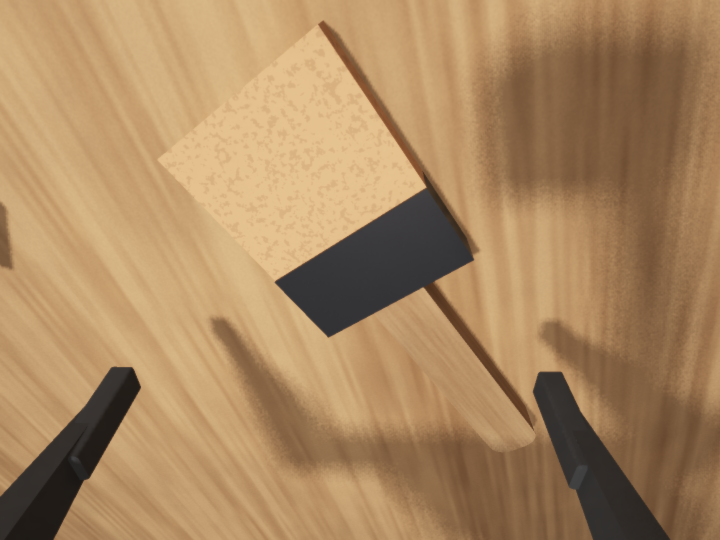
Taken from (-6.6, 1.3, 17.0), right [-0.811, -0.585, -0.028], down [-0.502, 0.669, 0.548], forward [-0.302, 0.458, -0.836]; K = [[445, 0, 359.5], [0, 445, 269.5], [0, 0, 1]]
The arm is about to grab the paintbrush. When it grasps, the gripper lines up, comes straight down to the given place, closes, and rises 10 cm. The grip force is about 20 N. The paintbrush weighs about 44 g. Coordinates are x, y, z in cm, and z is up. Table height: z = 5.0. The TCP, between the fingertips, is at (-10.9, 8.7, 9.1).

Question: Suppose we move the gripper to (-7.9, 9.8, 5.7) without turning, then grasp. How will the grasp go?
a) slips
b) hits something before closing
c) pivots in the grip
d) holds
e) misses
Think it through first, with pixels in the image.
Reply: Open fingertips: (82, 275) and (406, 276)
Their height above the table: 0.7 cm
Way in: a finger hits the paintbrush at (427, 279).
Answer: b

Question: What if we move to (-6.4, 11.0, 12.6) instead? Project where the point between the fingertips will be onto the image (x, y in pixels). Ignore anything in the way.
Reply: (43, 489)

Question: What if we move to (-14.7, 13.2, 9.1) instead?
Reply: (353, 506)

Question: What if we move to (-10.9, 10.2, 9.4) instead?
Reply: (300, 421)
